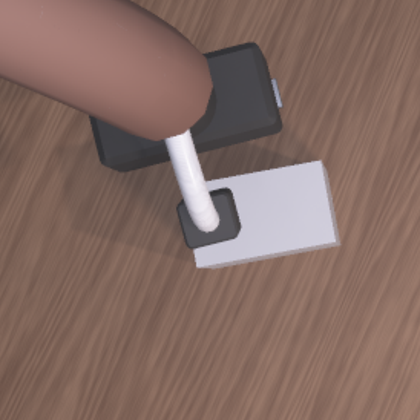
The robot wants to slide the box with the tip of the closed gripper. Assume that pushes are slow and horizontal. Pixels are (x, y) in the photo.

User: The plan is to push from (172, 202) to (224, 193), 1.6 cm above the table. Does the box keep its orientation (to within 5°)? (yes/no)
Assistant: no
